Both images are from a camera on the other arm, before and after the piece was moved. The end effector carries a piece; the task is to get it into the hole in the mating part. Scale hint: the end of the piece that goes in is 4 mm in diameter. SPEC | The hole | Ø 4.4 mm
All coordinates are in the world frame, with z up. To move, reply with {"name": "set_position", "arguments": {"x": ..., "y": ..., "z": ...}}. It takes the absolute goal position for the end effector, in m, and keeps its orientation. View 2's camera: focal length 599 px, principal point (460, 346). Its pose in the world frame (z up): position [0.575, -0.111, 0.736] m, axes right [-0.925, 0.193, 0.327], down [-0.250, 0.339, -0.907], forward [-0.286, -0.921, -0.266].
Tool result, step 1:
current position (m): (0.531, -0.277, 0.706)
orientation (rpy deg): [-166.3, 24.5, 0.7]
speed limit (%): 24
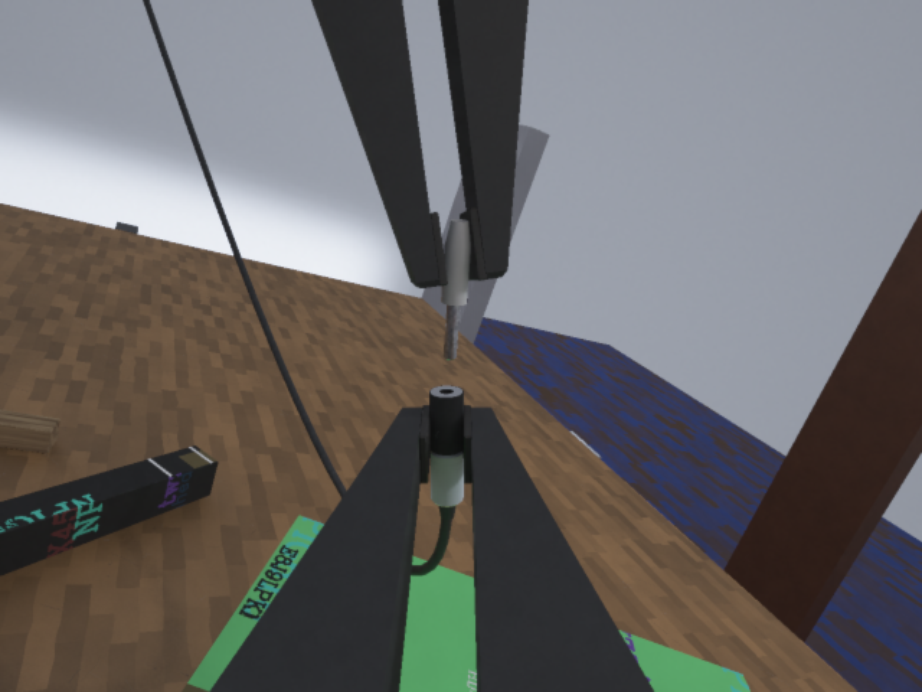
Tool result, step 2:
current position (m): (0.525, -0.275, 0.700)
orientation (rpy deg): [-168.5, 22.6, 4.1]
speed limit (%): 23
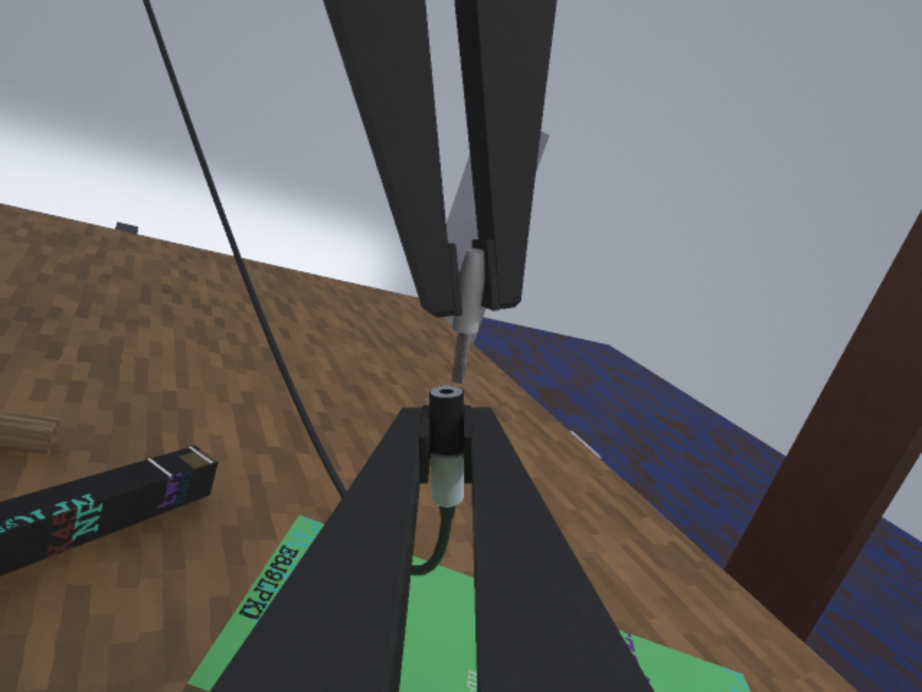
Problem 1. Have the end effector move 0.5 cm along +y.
{"name": "set_position", "arguments": {"x": 0.525, "y": -0.270, "z": 0.700}}

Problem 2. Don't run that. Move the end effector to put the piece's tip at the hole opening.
{"name": "set_position", "arguments": {"x": 0.528, "y": -0.274, "z": 0.696}}

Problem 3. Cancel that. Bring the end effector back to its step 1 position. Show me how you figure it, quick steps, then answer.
Now at (0.525, -0.275, 0.700)
Move by (0.006, -0.002, 0.006)
x: 0.525 + 0.006 = 0.531
y: -0.275 - 0.002 = -0.277
z: 0.700 + 0.006 = 0.706
=> {"name": "set_position", "arguments": {"x": 0.531, "y": -0.277, "z": 0.706}}
